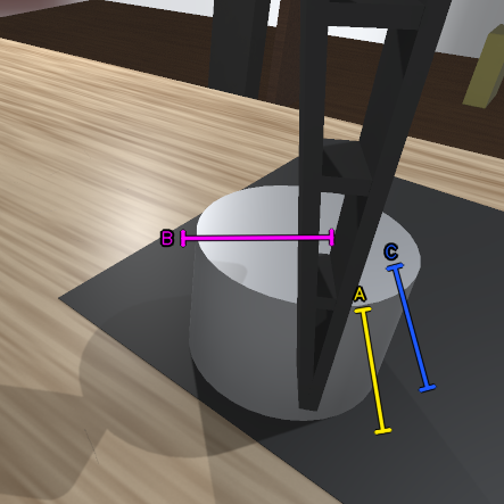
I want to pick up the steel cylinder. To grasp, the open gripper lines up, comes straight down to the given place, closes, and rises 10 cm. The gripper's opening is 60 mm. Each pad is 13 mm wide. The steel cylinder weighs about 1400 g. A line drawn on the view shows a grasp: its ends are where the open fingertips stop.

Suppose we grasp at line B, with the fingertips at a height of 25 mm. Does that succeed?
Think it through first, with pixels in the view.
Open fingertips: [183, 238] and [331, 237]
Way in: clear.
The fingers overlap it by 24 mm from their tips.
They meet a corner or a slope.
That's too steep for friction to hold.
Answer: No.
